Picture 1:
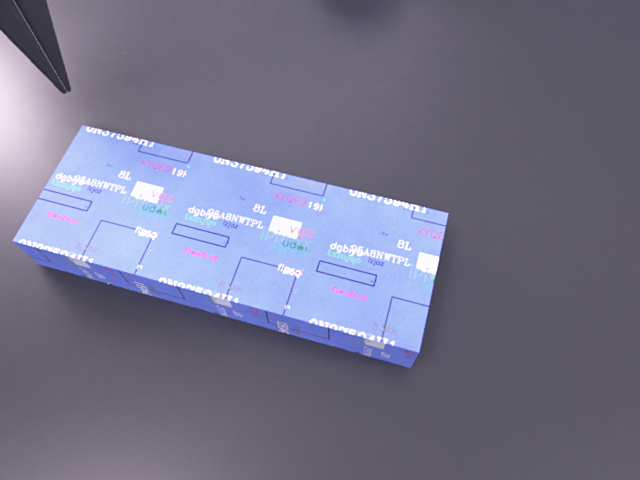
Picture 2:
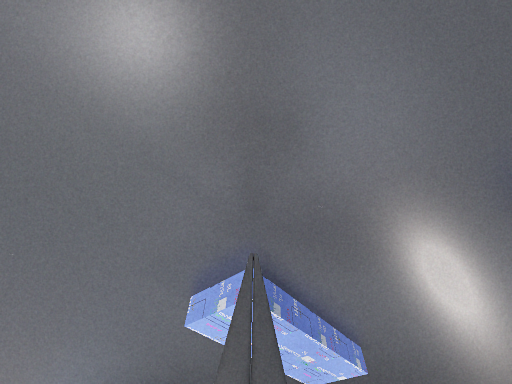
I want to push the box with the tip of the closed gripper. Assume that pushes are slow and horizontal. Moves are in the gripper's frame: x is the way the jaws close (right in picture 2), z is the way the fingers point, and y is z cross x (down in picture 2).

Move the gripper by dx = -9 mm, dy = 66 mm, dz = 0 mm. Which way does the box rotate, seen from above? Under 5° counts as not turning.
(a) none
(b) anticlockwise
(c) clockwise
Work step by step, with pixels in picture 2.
The push goes from (253, 255) to (239, 319).
In picture 2, it goes mostly down.
The center of mass is at (286, 338). Projected to the push's height, it's at (287, 344).
The push's line passes left of the center of mass.
Pushing down, left of the center of mass, turns it counterclockwise.
Answer: b

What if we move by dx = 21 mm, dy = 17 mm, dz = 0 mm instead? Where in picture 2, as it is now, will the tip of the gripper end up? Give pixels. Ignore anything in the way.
(291, 276)

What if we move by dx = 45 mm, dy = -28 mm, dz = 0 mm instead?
(356, 217)

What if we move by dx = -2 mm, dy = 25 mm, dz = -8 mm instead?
(249, 296)
